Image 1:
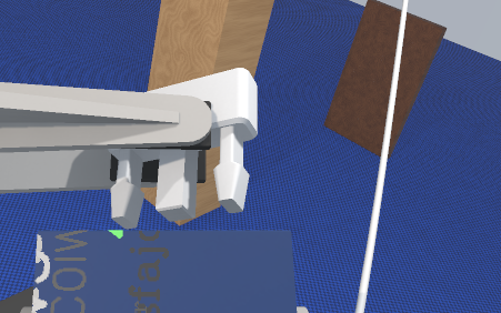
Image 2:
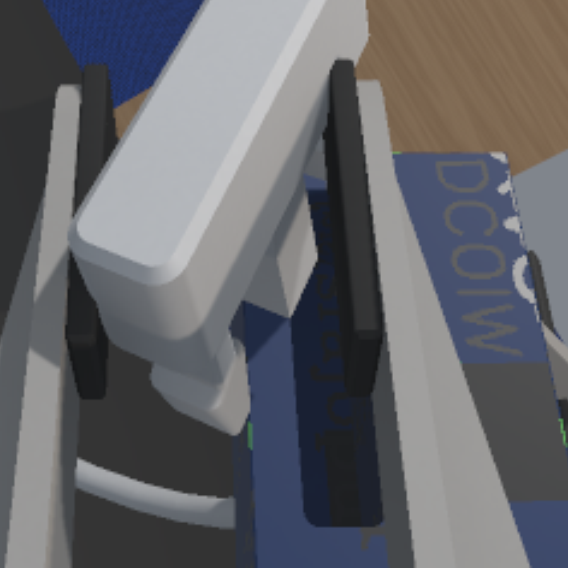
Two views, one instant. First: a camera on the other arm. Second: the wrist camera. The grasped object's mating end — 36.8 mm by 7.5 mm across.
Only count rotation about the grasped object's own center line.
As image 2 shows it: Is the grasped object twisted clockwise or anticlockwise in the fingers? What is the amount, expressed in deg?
27 degrees clockwise
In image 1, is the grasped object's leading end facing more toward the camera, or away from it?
Toward
